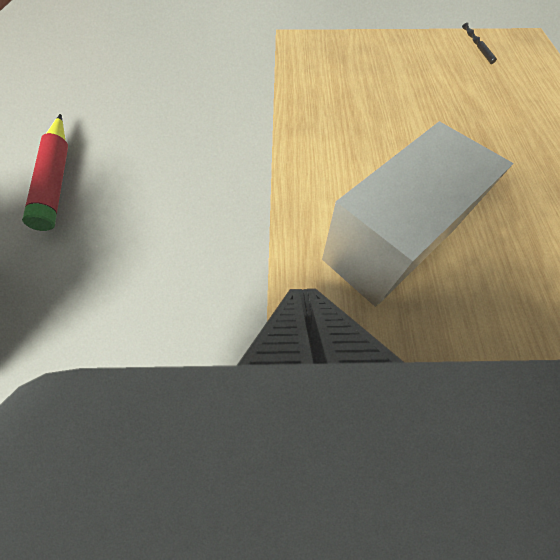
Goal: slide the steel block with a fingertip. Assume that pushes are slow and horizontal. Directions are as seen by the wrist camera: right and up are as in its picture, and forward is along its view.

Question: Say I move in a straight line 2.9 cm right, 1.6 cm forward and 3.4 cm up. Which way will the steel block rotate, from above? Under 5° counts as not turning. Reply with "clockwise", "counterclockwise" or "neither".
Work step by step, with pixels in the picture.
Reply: The push goes from (302, 303) to (355, 236).
In the picture, it goes mostly up.
The center of mass is at (406, 217). Projected to the push's height, it's at (400, 227).
The push's line passes left of the center of mass.
Pushing up, left of the center of mass, turns it clockwise.
Answer: clockwise
